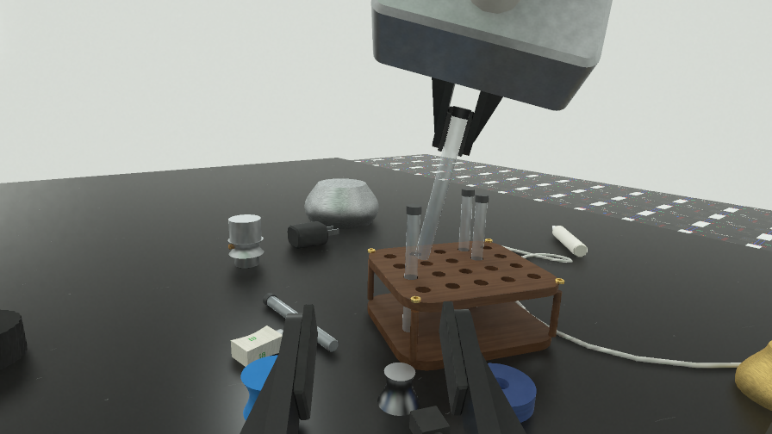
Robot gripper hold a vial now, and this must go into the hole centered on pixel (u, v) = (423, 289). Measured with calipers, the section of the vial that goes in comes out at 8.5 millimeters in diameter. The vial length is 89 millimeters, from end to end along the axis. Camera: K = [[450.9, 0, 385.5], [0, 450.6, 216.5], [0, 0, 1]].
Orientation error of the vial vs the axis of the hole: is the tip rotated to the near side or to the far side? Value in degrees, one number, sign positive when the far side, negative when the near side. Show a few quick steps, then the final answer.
If it were straight, the vial would be seen about 70° from end-on
It's seen about 69° from end-on
Its top leans 70 - 69 = 1° to the near side, so its tip points to the far side
=> 1
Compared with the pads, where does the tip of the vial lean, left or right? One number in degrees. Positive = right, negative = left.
0
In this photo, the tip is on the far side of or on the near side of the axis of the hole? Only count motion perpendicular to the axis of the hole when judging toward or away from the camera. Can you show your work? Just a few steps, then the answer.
Tip at (421, 257), hole at (423, 289)
Gap along the axis ≈ 25.1 mm
Pushed straight in, it lands at (419, 295)
Its miss has a component of 6.9 px to the near side
Scale that way ≈ 0.67 px/mm
Offset = 6.9 / 0.67 = 10.3 mm
=> near side
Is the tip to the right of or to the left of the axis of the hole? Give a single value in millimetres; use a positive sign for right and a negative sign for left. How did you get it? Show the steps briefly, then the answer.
Tip at (421, 257), hole at (423, 289)
Gap along the axis ≈ 25.1 mm
Pushed straight in, it lands at (419, 295)
Its miss has a component of 3.4 px left
Scale that way ≈ 1.61 px/mm
Offset = 3.4 / 1.61 = 2.1 mm
=> -2.1
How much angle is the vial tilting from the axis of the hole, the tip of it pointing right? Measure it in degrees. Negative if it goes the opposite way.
-11
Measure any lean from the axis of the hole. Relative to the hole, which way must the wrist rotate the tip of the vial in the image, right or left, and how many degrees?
Right, 11 degrees
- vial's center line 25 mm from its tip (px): (432, 218)
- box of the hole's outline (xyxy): [415, 286, 430, 292]
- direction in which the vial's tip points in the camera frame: [-0.22, 0.93, 0.30]
